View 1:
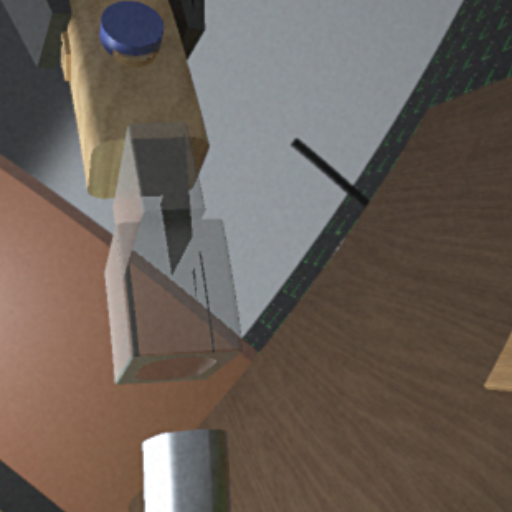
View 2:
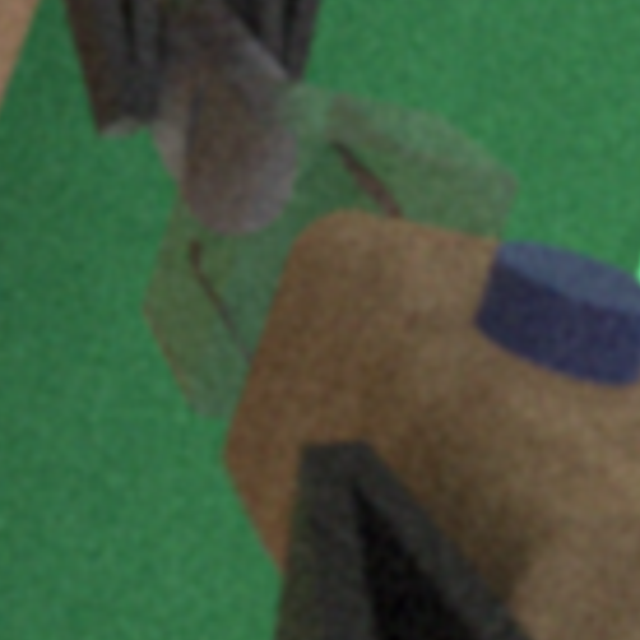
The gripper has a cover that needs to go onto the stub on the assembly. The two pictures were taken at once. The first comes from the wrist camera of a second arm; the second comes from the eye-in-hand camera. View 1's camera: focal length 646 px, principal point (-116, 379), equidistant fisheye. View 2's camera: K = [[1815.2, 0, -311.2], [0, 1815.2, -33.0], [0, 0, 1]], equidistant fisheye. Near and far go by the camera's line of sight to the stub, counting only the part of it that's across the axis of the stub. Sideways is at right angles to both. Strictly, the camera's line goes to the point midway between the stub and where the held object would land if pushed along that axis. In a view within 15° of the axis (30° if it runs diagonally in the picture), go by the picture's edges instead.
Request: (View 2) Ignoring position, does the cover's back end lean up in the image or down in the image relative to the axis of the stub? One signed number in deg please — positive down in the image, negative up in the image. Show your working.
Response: Leading end at (267, 210)
50 mm back along its center line: (466, 473)
If it were straight, that would be at (442, 502)
The difference has a component of 28.1 px up in the image
At about 14.64 px/mm, that's 28.1 / 14.64 = 1.9 mm
Its back end leans asin(1.9 / 50) = 2° that way, so its leading end points down in the image
Answer: -2

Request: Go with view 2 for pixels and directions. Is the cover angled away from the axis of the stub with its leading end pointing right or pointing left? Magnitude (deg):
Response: left, 1°

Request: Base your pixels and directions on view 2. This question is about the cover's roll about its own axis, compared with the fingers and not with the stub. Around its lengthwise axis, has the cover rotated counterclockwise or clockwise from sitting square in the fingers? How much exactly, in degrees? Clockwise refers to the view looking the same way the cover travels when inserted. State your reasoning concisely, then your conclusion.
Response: Across its leading end, its midline runs from (228, 332) to (305, 83)
Square in the fingers, that would run from (254, 334) to (278, 80)
So it's rolled about 12° clockwise
Answer: clockwise, 12°

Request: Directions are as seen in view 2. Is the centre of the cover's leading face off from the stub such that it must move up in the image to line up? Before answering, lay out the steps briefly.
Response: Leading end at (267, 210), stub at (241, 150)
Gap along the axis ≈ 10.9 mm
Pushed straight on, it lands at (240, 167)
Its miss has a component of 17.1 px down in the image
Scale that way ≈ 10.48 px/mm
Offset = 17.1 / 10.48 = 1.6 mm
Answer: yes

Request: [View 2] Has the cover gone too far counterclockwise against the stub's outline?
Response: No

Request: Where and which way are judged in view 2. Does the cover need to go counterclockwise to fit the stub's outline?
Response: Yes

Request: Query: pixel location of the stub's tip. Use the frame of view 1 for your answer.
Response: (184, 437)

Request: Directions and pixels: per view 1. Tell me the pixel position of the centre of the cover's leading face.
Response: (174, 369)

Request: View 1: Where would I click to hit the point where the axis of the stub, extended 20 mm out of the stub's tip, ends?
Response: (173, 310)

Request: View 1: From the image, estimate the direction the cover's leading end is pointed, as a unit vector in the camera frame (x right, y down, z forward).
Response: [0.01, 0.98, -0.19]

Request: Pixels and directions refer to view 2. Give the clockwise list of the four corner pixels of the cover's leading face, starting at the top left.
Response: (213, 62), (394, 103), (315, 349), (138, 314)

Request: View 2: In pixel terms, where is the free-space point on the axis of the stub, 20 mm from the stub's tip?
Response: (292, 231)

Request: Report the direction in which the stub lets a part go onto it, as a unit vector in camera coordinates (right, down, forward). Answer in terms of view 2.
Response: [0.08, -0.23, 0.97]

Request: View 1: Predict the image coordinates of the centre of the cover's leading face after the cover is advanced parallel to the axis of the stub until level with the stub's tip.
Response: (179, 439)
